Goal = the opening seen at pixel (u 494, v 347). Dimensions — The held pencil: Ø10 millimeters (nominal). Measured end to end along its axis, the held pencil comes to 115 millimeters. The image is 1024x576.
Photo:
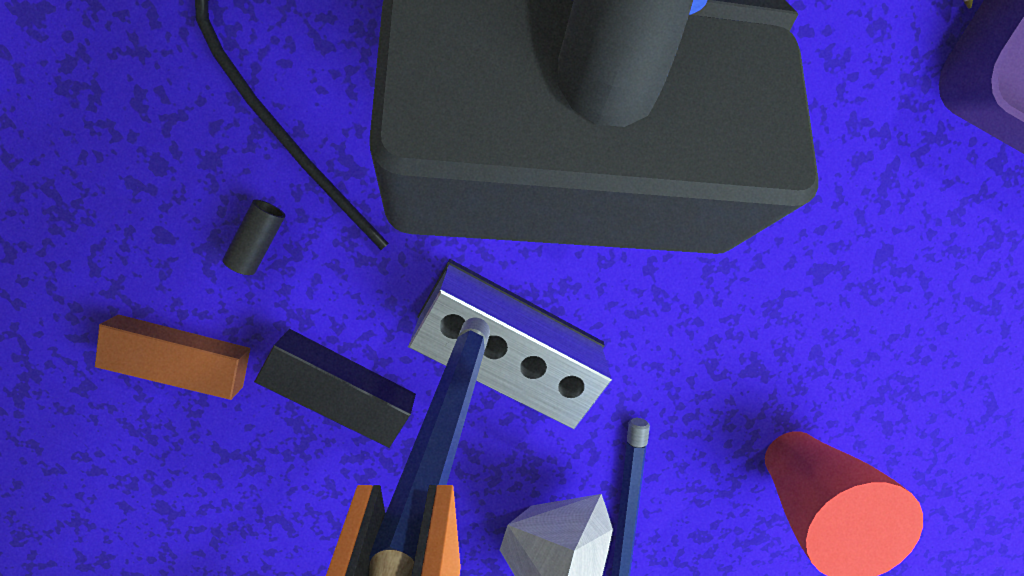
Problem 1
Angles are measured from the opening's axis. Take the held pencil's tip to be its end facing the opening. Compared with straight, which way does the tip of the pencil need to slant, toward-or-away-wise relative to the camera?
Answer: Toward the camera
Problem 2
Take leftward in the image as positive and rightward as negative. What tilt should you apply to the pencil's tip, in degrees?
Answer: 4°
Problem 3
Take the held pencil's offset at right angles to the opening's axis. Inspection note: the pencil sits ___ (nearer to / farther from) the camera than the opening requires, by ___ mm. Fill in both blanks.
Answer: Nearer to, 17.7 mm
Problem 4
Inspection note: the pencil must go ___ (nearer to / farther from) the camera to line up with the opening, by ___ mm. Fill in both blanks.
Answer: Farther from, 17.7 mm
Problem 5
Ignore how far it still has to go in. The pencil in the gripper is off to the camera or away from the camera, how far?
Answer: To the camera, 17.7 mm.
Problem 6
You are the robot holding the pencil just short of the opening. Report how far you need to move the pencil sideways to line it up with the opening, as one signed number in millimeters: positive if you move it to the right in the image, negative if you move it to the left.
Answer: +7.4 mm
